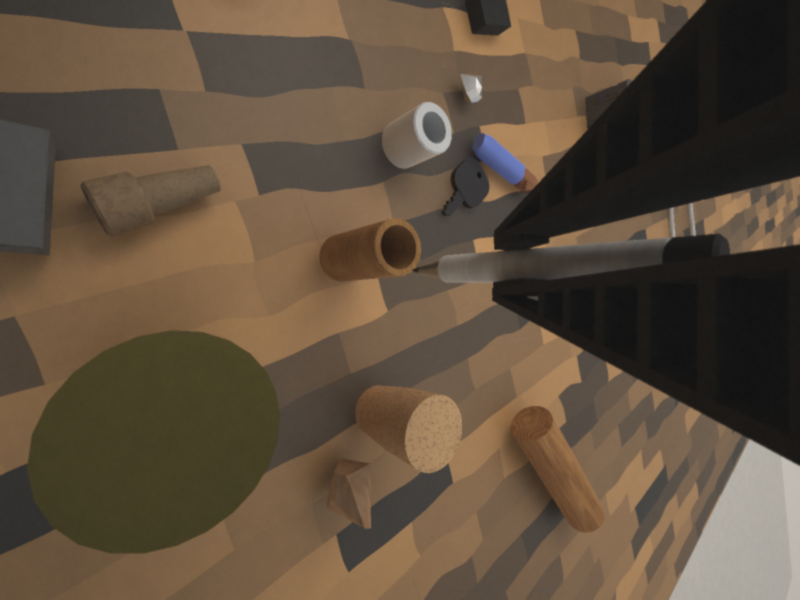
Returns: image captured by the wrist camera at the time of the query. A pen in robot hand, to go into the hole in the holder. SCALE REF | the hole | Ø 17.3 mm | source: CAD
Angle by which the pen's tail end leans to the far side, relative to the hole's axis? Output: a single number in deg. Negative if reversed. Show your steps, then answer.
Leading end at (413, 270)
50 mm back along its center line: (522, 265)
If it were straight, that would be at (520, 259)
The difference has a component of 1.6 px to the far side
At about 2.1 px/mm, that's 1.6 / 2.1 = 0.8 mm
Its tail end leans asin(0.8 / 50) = 1° that way, so its leading end points to the near side
Final answer: +1
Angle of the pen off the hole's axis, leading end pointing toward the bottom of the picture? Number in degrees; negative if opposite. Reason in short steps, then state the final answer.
Leading end at (413, 270)
50 mm back along its center line: (522, 265)
If it were straight, that would be at (520, 259)
The difference has a component of 6.6 px toward the bottom of the picture
At about 3.41 px/mm, that's 6.6 / 3.41 = 1.9 mm
Its tail end leans asin(1.9 / 50) = 2° that way, so its leading end points toward the top of the picture
Final answer: -2
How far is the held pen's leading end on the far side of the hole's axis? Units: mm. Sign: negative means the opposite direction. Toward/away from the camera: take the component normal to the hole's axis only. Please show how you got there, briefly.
Leading end at (413, 270), hole at (399, 247)
Gap along the axis ≈ 1.0 mm
Pushed straight in, it lands at (411, 270)
Its miss has a component of 9.2 px to the far side
Scale that way ≈ 2.01 px/mm
Offset = 9.2 / 2.01 = 4.6 mm
Final answer: +4.6
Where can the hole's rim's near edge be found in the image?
(380, 249)
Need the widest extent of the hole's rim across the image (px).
45
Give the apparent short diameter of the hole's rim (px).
35
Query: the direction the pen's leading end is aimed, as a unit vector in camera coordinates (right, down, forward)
[-0.61, -0.03, 0.79]
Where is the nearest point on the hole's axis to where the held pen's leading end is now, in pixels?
(400, 246)
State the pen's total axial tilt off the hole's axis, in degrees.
2
